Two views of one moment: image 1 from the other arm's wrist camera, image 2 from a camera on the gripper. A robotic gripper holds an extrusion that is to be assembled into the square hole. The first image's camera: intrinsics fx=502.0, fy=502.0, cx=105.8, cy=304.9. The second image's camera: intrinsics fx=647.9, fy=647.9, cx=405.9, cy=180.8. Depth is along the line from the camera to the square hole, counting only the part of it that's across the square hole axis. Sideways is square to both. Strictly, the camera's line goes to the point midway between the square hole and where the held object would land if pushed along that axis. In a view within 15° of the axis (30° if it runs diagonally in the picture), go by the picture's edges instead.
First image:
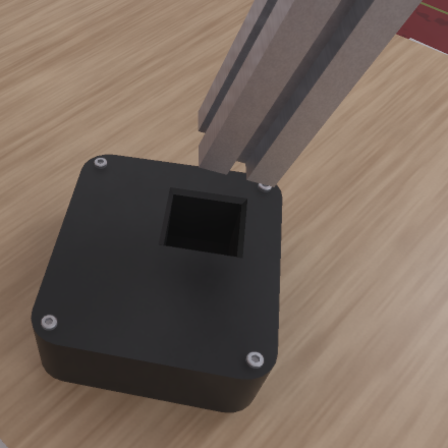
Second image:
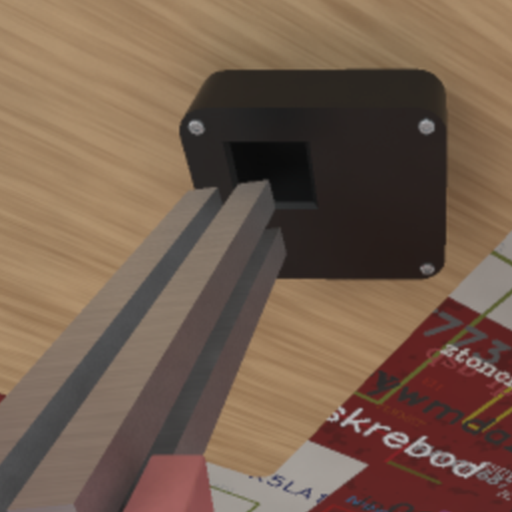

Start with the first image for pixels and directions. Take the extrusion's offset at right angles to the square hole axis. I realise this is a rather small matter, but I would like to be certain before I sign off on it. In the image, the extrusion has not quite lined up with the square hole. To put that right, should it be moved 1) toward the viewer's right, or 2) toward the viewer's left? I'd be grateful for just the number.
2
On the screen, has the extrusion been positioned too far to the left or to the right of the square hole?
It has been positioned too far to the right.
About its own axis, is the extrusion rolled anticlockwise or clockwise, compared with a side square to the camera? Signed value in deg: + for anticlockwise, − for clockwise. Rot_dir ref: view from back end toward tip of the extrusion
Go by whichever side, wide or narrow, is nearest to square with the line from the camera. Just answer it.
+24
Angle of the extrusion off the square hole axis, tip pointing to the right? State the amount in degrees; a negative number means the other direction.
-15
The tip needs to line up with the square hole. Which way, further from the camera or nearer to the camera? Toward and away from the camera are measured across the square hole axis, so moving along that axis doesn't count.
Nearer
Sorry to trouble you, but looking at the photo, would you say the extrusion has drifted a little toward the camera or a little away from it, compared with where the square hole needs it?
away
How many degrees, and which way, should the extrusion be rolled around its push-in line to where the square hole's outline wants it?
8° clockwise.
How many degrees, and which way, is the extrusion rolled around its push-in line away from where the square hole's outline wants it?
8° counterclockwise.
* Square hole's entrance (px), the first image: [204, 220]
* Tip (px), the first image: [235, 148]
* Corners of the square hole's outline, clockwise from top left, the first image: [173, 191], [242, 200], [238, 253], [163, 242]
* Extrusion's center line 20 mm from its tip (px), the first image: [277, 81]
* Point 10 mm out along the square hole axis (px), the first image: [210, 195]
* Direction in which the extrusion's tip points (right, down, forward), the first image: [-0.25, 0.47, 0.85]
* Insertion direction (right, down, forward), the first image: [0.01, 0.55, 0.83]
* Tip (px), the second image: [238, 222]
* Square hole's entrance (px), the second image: [272, 176]
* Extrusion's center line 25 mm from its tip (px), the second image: [206, 273]
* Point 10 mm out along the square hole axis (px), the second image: [264, 198]
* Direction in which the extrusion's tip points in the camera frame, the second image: [0.02, -0.37, 0.93]
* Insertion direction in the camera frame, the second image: [0.03, -0.60, 0.80]
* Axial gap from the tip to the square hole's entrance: 24 mm
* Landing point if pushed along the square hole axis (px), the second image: [259, 165]
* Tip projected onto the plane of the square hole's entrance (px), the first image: [217, 215]
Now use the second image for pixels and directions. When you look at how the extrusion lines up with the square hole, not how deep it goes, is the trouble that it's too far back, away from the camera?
No
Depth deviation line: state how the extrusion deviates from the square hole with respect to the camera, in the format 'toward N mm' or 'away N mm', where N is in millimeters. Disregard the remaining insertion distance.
toward 2 mm
